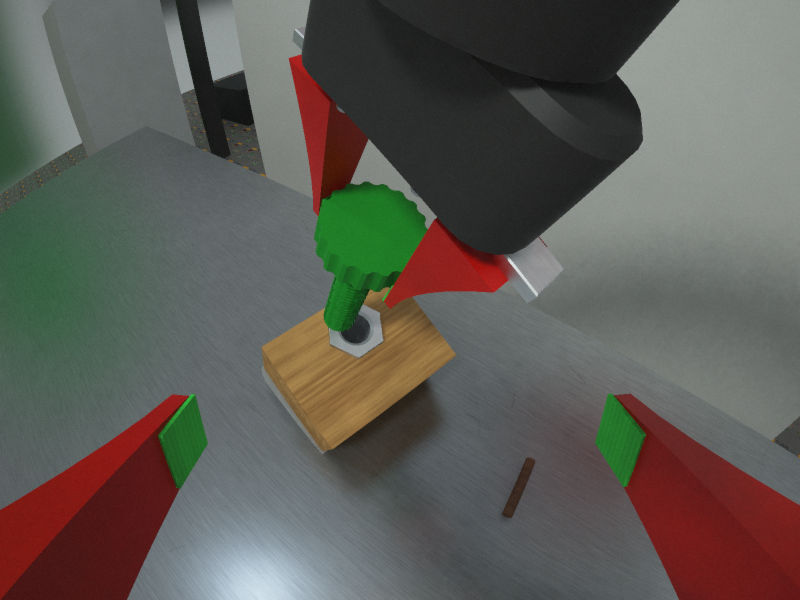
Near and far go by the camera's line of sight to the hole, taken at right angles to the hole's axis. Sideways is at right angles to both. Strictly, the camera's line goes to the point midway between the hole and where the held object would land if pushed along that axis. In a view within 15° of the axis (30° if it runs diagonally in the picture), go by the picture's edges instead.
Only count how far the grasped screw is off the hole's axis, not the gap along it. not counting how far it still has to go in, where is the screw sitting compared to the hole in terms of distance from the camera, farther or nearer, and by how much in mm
nearer, 5.5 mm
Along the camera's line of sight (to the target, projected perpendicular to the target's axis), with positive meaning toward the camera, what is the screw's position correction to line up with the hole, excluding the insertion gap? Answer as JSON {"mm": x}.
{"mm": -5.5}
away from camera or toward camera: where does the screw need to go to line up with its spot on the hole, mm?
away from camera, 5.5 mm
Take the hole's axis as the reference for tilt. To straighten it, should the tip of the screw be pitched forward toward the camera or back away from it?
The tip should be pitched back away from the camera.
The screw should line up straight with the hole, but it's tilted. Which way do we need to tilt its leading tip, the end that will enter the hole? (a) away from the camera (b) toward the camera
a
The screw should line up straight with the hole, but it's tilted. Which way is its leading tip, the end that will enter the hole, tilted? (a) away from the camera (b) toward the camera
b
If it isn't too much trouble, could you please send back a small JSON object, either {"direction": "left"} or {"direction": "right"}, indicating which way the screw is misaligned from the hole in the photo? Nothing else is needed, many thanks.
{"direction": "left"}
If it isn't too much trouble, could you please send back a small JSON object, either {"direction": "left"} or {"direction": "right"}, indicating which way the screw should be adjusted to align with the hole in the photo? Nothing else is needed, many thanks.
{"direction": "right"}
